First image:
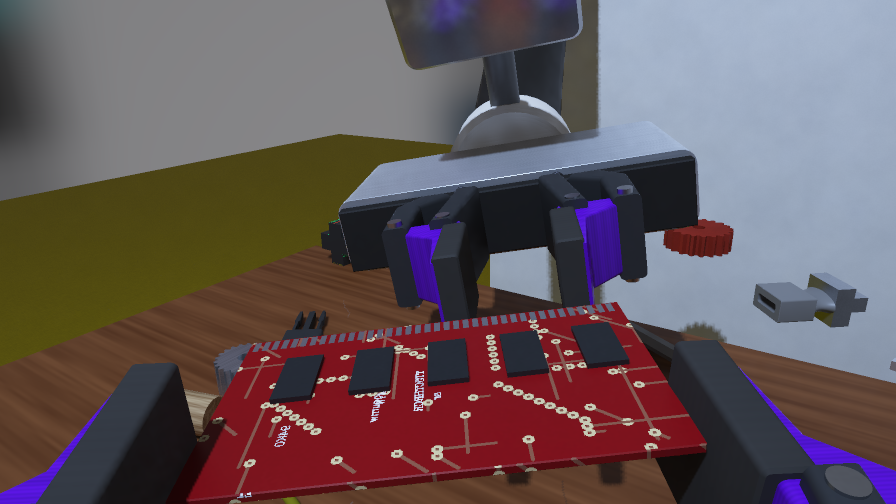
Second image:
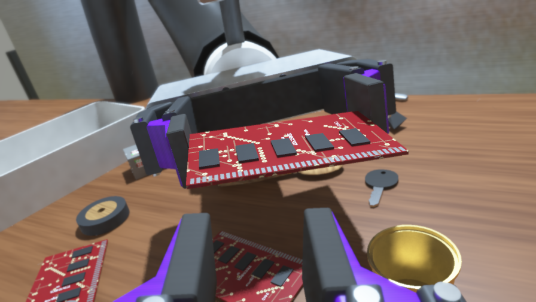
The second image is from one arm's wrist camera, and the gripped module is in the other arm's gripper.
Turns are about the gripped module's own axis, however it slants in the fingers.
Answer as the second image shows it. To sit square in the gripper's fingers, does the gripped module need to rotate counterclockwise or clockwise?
Counterclockwise
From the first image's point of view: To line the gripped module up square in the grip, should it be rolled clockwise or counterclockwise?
Clockwise
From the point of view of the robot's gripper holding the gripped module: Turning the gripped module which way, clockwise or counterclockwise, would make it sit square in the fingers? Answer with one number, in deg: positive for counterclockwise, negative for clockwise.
-6
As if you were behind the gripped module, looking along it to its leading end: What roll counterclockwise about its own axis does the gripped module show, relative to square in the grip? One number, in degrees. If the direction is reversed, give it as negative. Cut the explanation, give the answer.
6
